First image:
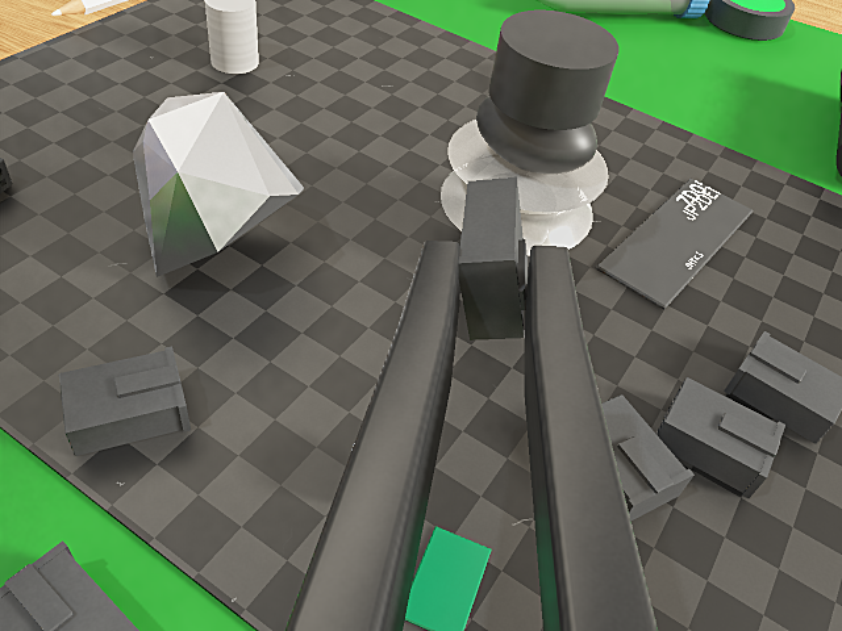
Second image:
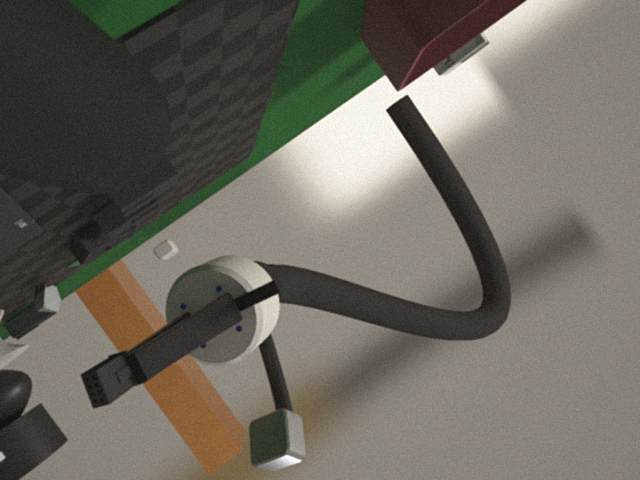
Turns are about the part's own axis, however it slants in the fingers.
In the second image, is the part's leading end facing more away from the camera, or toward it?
toward

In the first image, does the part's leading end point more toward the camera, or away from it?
away

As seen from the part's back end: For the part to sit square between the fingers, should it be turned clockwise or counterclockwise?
clockwise

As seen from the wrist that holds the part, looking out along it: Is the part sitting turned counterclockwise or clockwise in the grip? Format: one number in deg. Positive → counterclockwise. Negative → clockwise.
8
